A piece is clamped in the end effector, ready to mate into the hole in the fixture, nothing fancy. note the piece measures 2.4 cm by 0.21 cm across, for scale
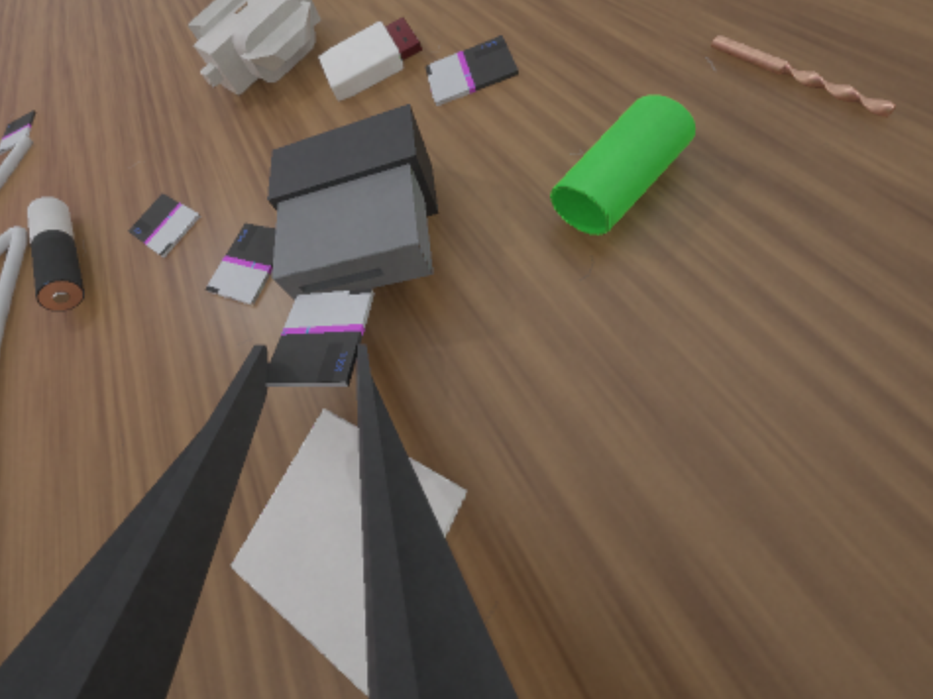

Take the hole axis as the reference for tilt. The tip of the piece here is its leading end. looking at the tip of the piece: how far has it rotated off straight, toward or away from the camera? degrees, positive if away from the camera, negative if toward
+11°
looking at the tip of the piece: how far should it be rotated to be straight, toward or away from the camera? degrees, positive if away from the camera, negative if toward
-11°
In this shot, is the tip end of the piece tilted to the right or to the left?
It's tilted to the right.
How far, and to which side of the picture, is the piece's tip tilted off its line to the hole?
14° to the right
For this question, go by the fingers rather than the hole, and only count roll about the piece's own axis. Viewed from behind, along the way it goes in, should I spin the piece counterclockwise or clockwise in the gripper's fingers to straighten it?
clockwise
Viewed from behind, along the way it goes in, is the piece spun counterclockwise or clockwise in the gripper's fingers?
counterclockwise
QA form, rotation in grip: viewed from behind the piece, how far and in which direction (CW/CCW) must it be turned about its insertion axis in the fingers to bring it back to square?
20° CW
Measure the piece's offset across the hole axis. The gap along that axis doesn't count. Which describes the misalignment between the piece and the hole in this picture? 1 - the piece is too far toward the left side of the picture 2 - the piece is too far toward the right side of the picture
1
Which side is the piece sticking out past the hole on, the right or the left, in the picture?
left
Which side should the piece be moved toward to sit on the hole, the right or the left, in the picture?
right
